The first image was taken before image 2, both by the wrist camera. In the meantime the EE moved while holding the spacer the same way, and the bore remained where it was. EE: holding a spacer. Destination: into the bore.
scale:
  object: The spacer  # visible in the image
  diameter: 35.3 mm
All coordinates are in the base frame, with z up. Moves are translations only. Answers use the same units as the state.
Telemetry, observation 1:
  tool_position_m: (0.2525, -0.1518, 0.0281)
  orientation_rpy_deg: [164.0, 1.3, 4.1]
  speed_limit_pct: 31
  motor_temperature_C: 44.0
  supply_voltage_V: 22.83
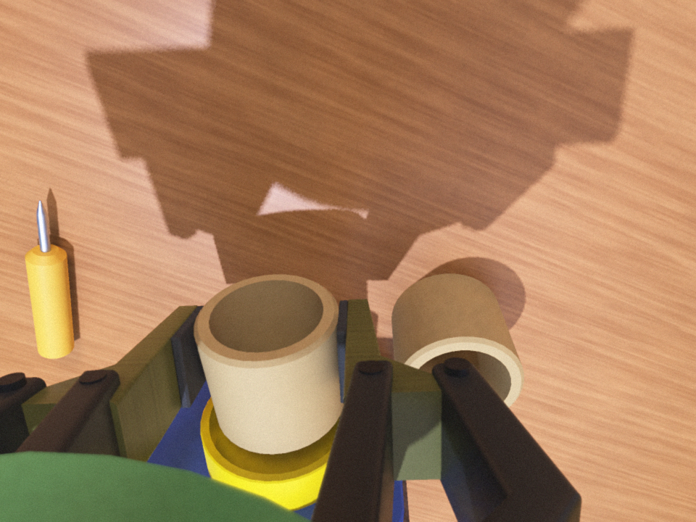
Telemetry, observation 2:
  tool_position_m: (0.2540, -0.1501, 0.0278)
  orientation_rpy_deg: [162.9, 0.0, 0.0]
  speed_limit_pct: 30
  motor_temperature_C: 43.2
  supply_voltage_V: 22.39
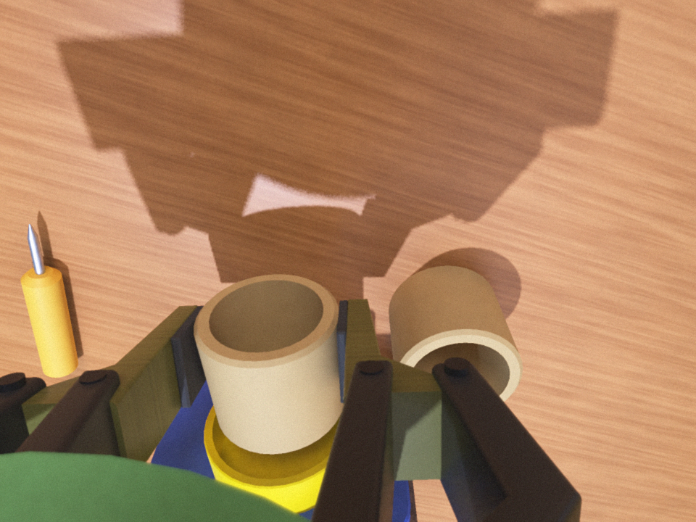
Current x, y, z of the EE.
(0.2540, -0.1501, 0.0278)

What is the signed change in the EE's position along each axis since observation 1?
(0.0015, 0.0017, -0.0003)

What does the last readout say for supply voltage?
22.39 V
